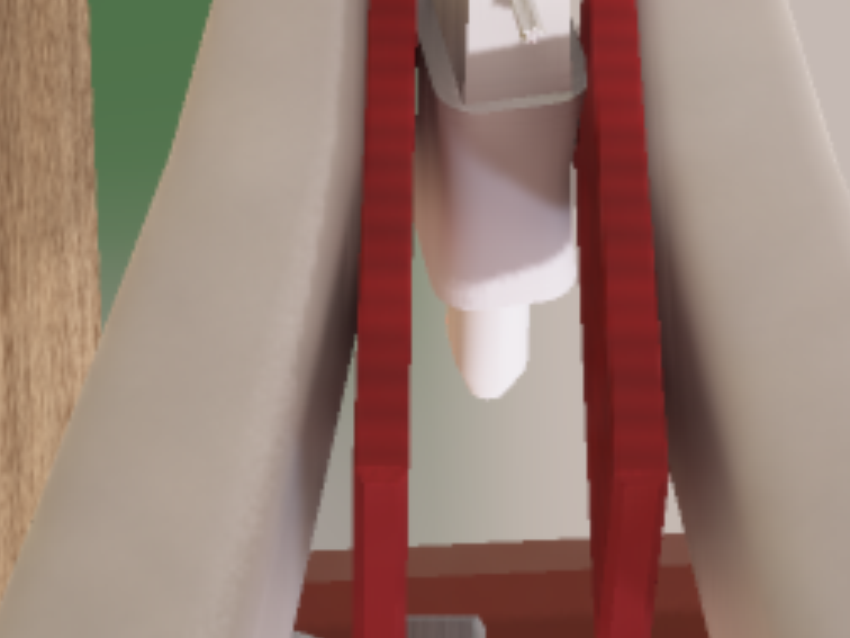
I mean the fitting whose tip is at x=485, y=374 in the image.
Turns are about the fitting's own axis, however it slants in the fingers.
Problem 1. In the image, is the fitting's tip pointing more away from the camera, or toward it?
Away
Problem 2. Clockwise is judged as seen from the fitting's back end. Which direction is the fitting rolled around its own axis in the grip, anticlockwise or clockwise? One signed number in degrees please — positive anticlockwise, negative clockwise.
12
